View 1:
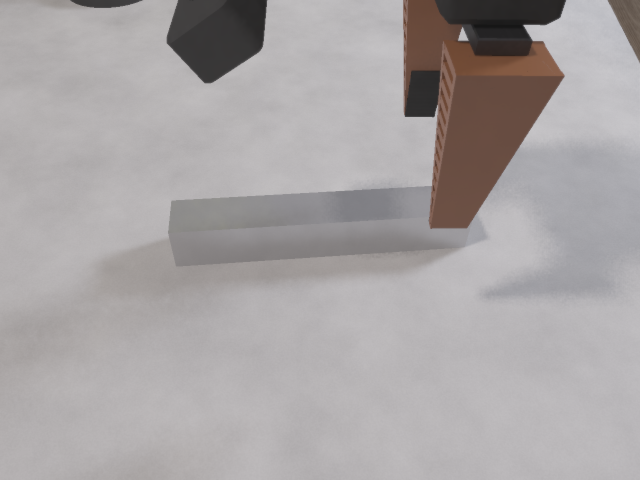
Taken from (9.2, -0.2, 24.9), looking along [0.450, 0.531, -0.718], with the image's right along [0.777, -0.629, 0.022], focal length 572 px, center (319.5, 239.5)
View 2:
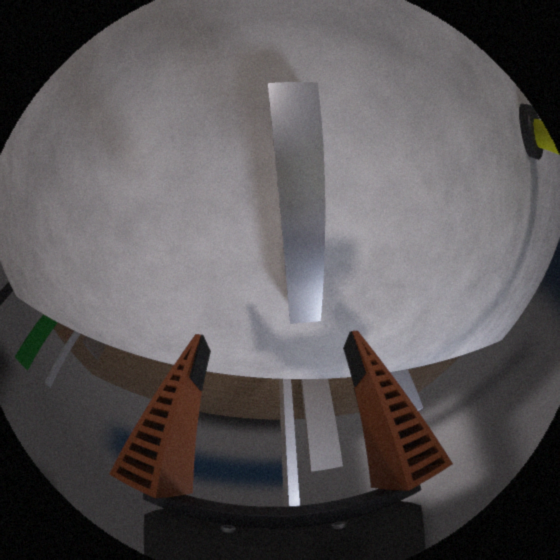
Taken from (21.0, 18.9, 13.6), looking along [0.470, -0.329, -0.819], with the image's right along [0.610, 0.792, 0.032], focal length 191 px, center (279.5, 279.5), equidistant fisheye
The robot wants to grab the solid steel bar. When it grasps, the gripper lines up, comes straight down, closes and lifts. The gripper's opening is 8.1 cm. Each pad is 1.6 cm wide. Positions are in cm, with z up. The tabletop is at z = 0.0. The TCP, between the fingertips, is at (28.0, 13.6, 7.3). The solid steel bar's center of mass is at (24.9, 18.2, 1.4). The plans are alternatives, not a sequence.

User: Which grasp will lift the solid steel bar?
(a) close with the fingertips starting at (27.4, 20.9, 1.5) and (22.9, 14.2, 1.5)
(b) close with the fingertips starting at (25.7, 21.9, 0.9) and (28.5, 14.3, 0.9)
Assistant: (a)
